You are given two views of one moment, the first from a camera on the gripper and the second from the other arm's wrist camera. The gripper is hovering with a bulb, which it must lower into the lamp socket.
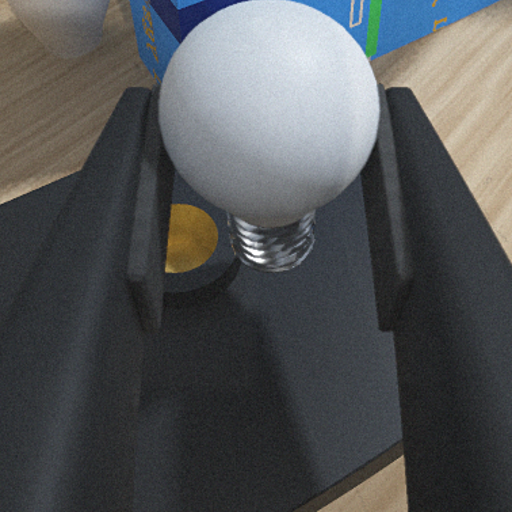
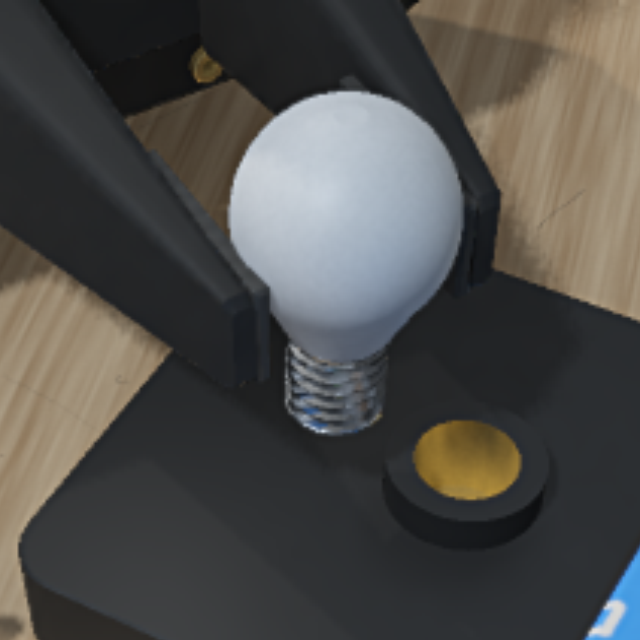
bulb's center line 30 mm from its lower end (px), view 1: (268, 87)
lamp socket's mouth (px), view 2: (467, 459)
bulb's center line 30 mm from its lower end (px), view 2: (347, 190)
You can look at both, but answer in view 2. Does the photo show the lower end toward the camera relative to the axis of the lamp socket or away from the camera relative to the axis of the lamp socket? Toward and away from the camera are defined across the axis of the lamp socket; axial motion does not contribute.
toward
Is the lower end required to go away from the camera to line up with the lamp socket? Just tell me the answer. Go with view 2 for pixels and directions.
yes
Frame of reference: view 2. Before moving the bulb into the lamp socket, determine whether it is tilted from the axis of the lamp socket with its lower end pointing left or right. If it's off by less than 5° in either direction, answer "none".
none
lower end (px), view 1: (272, 239)
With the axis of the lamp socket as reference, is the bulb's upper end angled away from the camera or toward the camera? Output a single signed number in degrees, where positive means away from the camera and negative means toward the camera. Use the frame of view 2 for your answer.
0
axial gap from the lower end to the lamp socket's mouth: 10.8 mm
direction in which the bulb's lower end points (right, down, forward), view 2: [0.00, 0.56, 0.83]
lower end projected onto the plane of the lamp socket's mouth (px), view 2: (332, 465)
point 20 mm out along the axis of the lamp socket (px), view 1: (160, 158)
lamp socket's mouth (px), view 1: (176, 237)
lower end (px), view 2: (335, 402)
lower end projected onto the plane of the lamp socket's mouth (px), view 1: (272, 276)
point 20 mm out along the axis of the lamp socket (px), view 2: (485, 336)
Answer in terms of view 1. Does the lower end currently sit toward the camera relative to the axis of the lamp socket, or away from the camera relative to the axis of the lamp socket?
toward
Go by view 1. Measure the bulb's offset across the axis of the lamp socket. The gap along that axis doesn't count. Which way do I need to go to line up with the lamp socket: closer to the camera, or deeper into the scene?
Deeper into the scene.
